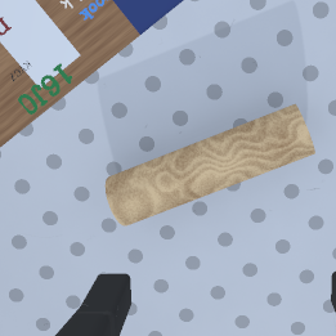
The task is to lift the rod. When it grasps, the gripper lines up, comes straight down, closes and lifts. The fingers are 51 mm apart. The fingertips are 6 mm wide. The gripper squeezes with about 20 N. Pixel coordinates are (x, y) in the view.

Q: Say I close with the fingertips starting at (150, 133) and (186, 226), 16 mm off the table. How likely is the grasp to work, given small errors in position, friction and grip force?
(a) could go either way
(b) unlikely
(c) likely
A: a
